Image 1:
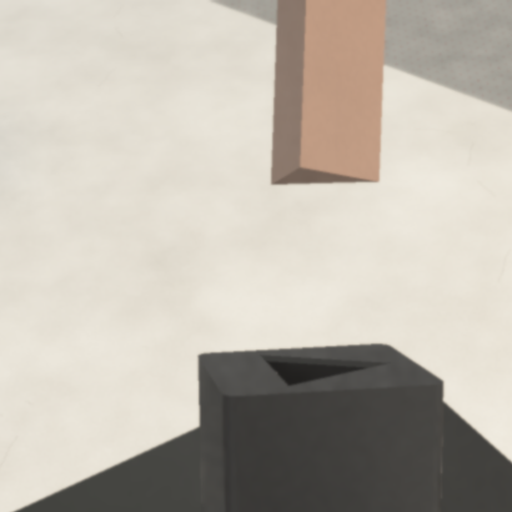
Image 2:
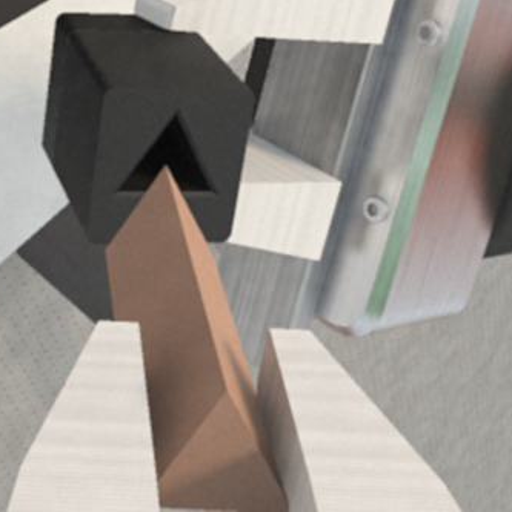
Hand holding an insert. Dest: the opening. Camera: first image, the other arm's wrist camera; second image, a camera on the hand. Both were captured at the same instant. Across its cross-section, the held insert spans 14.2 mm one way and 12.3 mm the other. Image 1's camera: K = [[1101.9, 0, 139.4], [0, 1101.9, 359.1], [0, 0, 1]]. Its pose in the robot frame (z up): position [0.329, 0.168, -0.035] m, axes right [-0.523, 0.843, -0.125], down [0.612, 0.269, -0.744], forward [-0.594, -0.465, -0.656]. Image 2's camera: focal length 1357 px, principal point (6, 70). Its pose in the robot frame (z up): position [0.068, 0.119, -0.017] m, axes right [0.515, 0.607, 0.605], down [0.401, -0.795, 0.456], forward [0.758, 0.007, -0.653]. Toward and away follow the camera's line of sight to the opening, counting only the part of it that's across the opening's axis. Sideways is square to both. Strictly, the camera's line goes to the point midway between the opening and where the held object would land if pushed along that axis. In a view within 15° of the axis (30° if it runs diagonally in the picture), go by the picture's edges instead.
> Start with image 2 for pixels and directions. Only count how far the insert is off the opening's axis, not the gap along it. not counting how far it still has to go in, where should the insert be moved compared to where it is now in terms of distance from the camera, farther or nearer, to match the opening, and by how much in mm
farther, 7.0 mm
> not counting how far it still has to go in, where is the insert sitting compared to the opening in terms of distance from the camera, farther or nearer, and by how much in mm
nearer, 7.0 mm
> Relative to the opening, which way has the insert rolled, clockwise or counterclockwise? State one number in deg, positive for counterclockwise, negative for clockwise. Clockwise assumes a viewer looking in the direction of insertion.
2
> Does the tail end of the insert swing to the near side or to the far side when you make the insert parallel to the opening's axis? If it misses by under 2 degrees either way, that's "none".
Far side
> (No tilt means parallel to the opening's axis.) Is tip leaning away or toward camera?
away
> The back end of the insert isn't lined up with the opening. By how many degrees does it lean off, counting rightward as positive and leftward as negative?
-7°
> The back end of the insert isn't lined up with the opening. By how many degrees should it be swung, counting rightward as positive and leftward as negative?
+7°
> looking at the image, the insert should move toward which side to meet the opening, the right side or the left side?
the right side
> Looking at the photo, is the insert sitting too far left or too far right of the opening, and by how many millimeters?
Too far left, 5.2 mm
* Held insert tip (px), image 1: (316, 178)
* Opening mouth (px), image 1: (312, 367)
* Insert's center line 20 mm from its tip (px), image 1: (322, 18)
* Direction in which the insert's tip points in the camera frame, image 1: [-0.04, 1.00, 0.00]
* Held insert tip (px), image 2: (161, 223)
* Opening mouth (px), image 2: (169, 167)
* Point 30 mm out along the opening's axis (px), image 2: (238, 269)
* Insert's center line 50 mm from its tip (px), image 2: (208, 423)
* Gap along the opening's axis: 22.3 mm
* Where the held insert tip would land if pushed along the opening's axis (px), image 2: (117, 151)
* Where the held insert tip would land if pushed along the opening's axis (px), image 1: (316, 351)
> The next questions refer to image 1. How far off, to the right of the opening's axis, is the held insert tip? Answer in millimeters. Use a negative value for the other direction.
0.5
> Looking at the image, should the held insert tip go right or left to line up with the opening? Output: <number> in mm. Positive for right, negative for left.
-0.5
